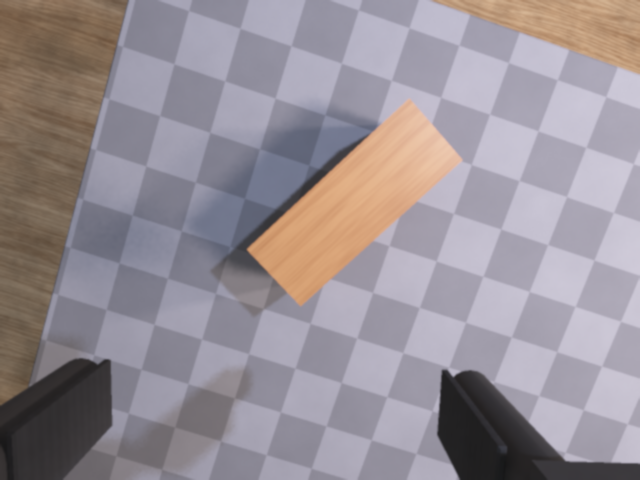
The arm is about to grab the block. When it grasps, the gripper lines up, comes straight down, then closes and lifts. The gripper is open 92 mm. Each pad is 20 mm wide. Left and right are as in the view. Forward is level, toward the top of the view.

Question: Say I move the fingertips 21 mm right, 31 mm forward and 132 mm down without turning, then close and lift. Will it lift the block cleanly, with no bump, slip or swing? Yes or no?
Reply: No
